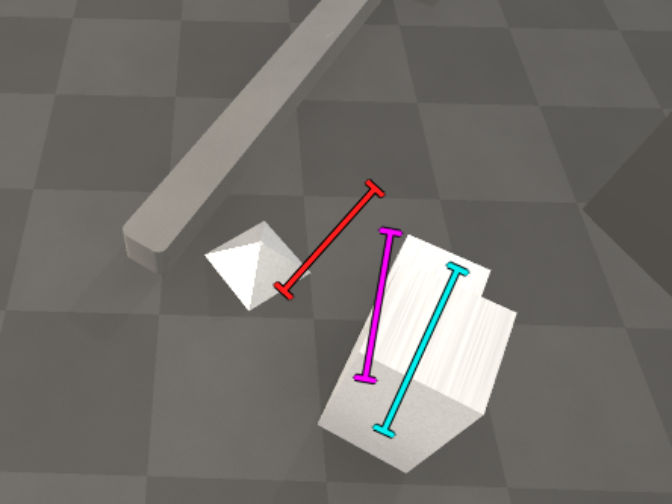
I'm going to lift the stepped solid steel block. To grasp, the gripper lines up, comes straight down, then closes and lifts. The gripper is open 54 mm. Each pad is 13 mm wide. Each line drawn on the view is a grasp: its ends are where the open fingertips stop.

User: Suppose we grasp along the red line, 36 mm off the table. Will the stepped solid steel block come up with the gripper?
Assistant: No
